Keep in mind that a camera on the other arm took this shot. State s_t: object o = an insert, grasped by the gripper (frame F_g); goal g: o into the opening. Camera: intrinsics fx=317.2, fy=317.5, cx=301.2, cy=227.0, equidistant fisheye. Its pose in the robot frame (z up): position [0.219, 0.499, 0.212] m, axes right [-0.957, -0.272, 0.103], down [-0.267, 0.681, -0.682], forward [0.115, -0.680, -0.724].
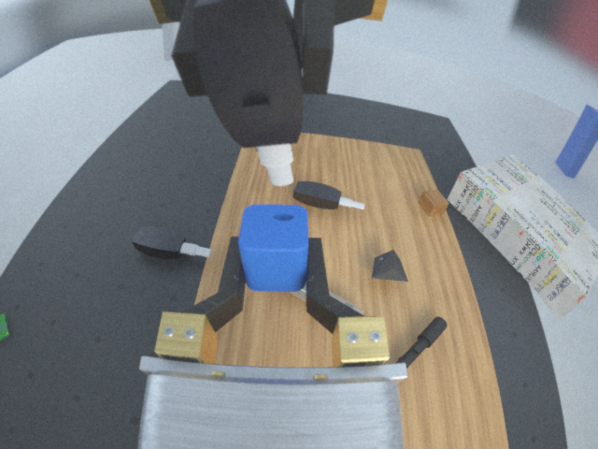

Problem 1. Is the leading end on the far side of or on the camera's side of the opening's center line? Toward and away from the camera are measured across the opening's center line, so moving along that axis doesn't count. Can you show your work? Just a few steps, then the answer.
Leading end at (282, 181), opening at (283, 217)
Gap along the axis ≈ 19.8 mm
Pushed straight in, it lands at (282, 220)
Its miss has a component of 3.3 px towards the camera
Scale that way ≈ 1.74 px/mm
Offset = 3.3 / 1.74 = 1.9 mm
Final answer: Camera's side

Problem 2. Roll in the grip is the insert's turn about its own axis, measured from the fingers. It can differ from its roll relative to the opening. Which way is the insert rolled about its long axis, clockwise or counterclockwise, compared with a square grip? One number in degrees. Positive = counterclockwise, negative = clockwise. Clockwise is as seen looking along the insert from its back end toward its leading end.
1

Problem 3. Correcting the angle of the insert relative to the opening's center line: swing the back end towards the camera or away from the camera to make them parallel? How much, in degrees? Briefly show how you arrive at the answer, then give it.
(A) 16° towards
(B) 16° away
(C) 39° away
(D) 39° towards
If it were straight, the insert would be seen about 52° from end-on
It's seen about 36° from end-on
Its back end leans 52 - 36 = 16° towards the camera, so its leading end points away from the camera
Final answer: B

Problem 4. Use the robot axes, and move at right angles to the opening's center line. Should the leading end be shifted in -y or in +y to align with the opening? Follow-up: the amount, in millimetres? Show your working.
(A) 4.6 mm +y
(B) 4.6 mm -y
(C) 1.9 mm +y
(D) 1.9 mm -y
Move right ≈ 0.2 mm, along [-0.94, -0.32, 0.07]
Move away from the camera ≈ 1.9 mm, along [0.32, -0.95, -0.01]
y: 0.2 × -0.32 + 1.9 × -0.95 = -1.9 mm
Final answer: D

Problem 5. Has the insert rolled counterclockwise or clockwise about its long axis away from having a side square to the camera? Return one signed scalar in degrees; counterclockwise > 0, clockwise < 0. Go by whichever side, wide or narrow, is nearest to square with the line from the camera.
-12

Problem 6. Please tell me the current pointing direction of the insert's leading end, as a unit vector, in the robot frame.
[-0.11, -0.32, -0.94]

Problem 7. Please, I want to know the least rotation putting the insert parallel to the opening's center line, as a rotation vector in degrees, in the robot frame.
[18, -2, -1]

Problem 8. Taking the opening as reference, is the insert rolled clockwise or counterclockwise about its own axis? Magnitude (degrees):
0°

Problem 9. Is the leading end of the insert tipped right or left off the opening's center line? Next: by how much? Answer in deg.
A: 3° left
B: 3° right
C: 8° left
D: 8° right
D

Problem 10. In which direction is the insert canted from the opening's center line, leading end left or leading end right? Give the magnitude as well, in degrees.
Right, 8°
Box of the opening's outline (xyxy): [273, 213, 293, 220]
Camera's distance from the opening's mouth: 13.0 cm
